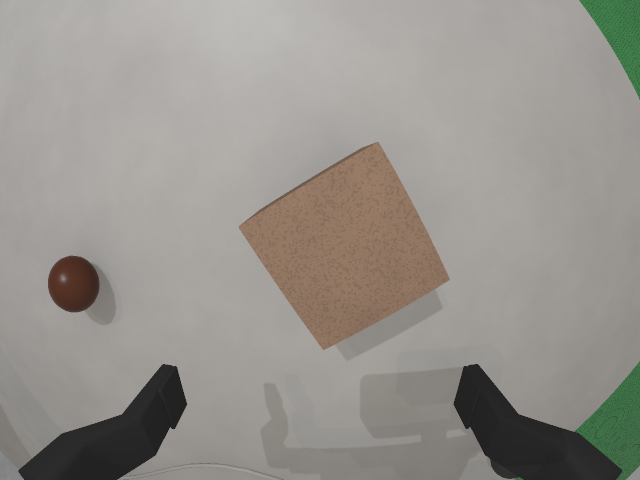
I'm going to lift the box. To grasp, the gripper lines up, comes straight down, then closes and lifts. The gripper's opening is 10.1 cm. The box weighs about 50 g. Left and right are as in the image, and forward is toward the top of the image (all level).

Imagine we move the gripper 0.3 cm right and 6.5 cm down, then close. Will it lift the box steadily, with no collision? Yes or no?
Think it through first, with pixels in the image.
Open fingertips: (231, 311) and (418, 310)
Their height above the table: 1.8 cm
Way in: clear.
The fingers overlap it by 3.1 cm from their tips.
They meet a corner or a slope.
That's too steep for friction to hold.
Answer: No

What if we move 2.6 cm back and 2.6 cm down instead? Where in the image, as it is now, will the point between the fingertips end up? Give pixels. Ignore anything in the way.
(320, 399)

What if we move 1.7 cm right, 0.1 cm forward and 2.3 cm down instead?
(362, 354)
